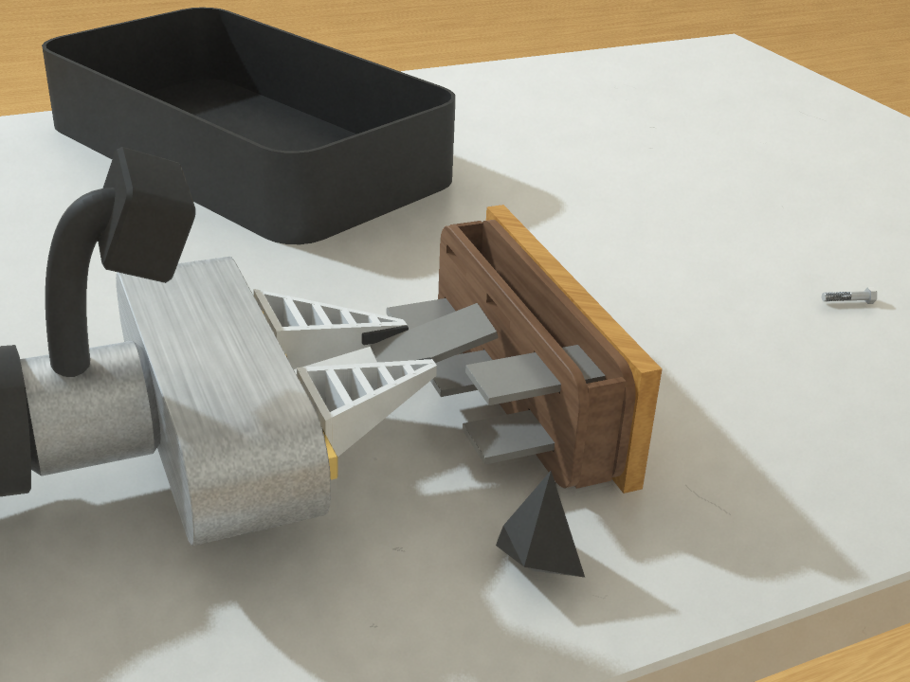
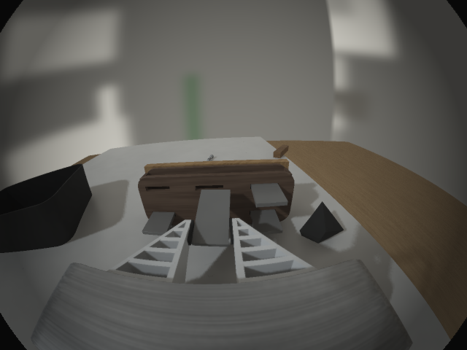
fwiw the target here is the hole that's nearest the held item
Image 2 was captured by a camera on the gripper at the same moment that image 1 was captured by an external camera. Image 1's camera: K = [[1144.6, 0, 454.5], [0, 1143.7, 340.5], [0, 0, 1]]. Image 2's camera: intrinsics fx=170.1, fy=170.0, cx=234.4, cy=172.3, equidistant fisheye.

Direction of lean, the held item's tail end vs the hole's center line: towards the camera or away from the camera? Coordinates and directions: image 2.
away

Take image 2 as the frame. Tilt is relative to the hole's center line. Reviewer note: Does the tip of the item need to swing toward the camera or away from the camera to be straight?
The tip needs to swing 16° away from the camera.

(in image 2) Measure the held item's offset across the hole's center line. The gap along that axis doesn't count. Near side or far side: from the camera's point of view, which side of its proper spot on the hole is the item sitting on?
Near side

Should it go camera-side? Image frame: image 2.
No.

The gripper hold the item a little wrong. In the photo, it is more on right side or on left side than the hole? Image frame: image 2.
Right side

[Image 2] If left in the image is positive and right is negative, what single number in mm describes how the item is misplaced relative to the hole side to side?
-6 mm
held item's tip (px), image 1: [487, 320]
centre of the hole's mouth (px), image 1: [498, 311]
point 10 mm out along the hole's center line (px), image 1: [476, 315]
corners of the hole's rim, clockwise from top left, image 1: [486, 293], [510, 321], [509, 331], [486, 302]
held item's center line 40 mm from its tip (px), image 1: [399, 354]
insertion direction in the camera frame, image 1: [0.93, -0.16, 0.33]
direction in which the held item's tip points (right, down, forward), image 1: [0.92, -0.37, 0.13]
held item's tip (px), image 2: [215, 190]
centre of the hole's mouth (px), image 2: [208, 187]
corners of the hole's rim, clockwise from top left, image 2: [194, 185], [223, 185], [223, 190], [195, 190]
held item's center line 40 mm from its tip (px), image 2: [211, 232]
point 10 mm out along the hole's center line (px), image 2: [207, 193]
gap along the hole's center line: 8 mm
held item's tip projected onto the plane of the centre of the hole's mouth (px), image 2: [216, 186]
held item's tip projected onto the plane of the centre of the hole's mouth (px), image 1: [504, 317]
